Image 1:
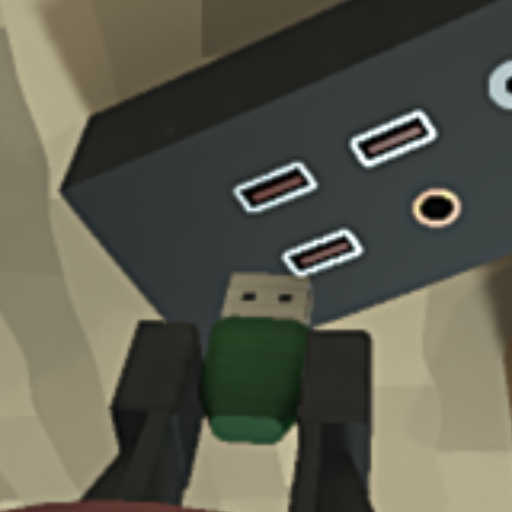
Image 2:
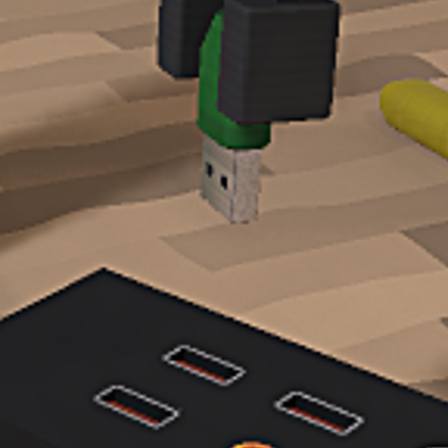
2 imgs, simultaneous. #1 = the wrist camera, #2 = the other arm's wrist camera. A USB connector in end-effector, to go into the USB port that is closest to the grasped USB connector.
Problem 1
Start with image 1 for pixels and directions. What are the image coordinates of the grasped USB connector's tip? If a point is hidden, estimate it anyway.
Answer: (272, 285)
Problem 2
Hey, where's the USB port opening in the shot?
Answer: (274, 188)
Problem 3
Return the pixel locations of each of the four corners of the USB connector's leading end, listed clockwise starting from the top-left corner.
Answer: (231, 271), (311, 274), (313, 298), (233, 294)
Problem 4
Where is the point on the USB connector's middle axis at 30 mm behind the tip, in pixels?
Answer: (247, 427)
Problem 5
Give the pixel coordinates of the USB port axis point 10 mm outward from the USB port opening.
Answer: (270, 224)
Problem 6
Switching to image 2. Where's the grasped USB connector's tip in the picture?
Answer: (227, 208)
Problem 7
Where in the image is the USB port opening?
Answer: (203, 365)
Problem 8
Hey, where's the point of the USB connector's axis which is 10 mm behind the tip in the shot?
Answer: (231, 148)
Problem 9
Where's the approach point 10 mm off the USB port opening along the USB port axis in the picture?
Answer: (204, 310)
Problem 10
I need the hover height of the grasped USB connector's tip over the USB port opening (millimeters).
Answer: 28.2 mm
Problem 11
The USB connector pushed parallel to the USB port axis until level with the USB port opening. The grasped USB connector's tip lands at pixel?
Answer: (224, 367)
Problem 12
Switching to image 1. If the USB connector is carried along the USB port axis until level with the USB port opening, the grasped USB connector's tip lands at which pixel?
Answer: (284, 175)
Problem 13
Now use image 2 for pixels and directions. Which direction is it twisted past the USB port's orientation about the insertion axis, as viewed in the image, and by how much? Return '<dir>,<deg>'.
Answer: clockwise,27
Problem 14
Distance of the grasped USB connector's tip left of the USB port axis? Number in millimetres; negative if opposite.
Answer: -3.4
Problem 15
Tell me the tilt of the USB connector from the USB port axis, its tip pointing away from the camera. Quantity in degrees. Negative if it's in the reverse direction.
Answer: -3
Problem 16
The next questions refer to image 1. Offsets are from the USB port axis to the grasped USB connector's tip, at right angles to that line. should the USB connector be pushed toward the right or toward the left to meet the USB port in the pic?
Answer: toward the left
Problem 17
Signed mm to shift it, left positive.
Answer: 1.4 mm
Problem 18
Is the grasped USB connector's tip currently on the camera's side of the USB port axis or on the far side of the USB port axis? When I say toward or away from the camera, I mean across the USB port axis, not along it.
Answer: Camera's side
